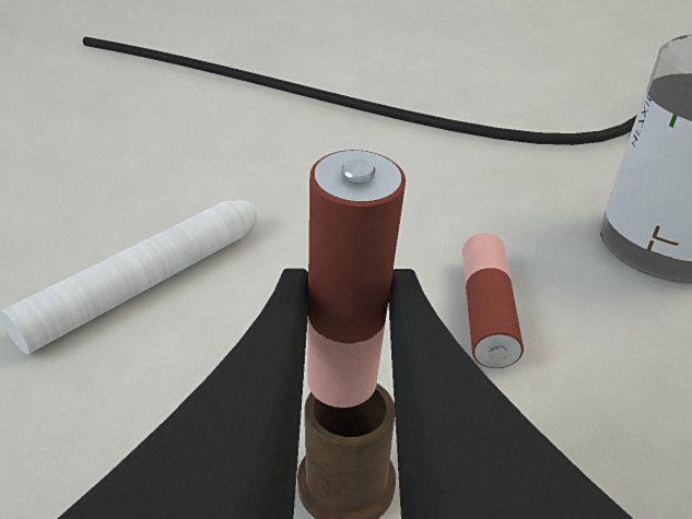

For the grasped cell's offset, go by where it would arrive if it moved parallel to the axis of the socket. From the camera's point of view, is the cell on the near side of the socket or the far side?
The far side.

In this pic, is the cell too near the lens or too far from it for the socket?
Too far

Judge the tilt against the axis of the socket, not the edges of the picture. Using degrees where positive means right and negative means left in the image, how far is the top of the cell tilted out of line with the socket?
2°

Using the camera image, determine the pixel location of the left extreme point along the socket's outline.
[313, 406]

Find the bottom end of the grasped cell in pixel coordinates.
[342, 379]

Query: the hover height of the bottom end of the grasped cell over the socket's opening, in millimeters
7.5

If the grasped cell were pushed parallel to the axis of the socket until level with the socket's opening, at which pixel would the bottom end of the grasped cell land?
[341, 403]

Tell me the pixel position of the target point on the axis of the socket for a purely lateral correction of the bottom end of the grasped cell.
[351, 383]

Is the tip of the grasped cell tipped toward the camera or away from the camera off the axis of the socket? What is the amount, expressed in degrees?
6 degrees away

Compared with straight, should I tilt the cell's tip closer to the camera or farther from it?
Closer to the camera.

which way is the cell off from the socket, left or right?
left

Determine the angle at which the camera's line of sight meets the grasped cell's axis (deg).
37
